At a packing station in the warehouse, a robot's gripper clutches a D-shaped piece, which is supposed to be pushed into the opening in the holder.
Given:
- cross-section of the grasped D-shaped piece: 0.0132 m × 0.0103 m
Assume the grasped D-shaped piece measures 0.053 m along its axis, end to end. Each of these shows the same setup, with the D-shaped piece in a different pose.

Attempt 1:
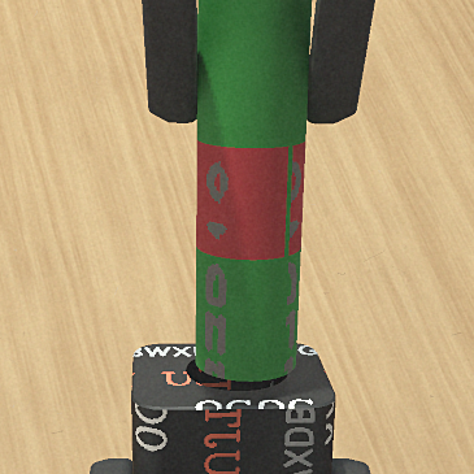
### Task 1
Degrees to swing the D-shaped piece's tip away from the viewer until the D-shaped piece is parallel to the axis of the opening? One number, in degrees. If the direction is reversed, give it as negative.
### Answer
0

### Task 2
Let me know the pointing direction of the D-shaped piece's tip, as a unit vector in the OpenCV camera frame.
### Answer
[0.00, 0.94, 0.33]

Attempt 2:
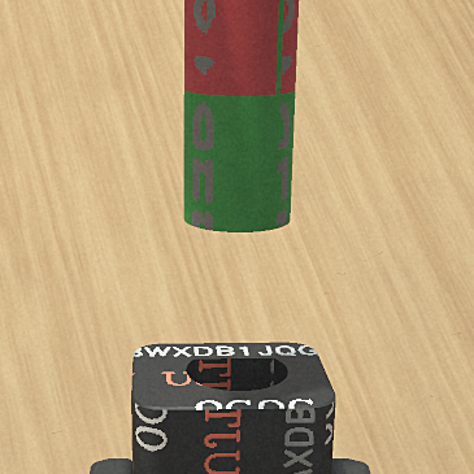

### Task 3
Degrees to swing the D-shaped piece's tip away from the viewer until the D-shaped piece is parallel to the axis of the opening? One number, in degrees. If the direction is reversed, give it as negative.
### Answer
0

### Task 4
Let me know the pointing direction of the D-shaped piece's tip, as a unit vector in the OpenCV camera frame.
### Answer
[0.00, 0.94, 0.33]
